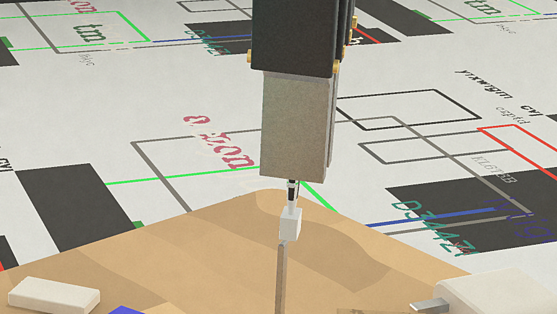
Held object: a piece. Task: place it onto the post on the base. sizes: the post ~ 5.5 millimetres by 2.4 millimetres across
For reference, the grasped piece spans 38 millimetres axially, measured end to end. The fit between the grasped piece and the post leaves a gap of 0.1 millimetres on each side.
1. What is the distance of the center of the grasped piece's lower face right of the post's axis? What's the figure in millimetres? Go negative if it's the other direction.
2.2
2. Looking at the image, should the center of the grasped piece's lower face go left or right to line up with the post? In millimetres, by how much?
left, 2.2 mm
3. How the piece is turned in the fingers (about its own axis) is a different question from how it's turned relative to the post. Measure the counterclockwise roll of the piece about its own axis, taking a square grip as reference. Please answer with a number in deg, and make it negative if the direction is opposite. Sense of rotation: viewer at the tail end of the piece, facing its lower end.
0
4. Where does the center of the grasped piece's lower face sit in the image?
(289, 234)
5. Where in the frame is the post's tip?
(283, 241)
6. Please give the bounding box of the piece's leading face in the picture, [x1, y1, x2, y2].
[278, 227, 300, 242]
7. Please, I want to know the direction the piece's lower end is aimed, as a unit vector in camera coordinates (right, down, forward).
[-0.05, 0.90, 0.43]
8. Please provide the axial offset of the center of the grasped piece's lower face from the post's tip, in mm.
3.3 mm
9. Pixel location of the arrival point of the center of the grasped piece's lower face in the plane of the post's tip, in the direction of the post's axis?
(289, 242)
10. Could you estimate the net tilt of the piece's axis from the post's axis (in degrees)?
4 degrees
